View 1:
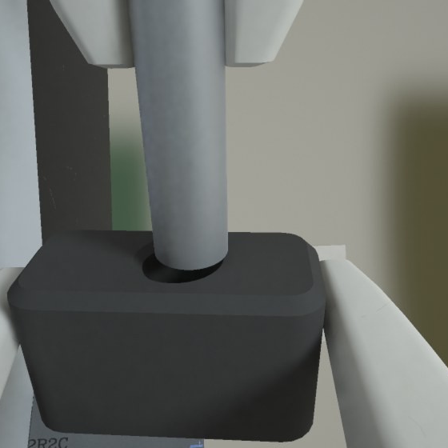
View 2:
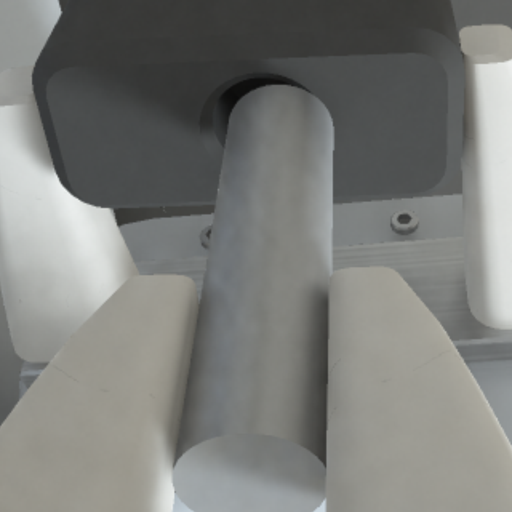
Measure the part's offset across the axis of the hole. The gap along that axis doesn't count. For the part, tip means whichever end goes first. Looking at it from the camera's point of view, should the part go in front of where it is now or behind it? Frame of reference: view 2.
behind
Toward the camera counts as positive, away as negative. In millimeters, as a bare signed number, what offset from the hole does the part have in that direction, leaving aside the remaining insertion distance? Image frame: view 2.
1.1
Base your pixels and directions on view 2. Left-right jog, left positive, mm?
2.0 mm
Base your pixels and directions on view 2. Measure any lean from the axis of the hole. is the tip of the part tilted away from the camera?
no
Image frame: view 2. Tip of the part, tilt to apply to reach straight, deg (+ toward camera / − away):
-2°
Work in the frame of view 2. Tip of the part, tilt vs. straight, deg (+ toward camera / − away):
2°
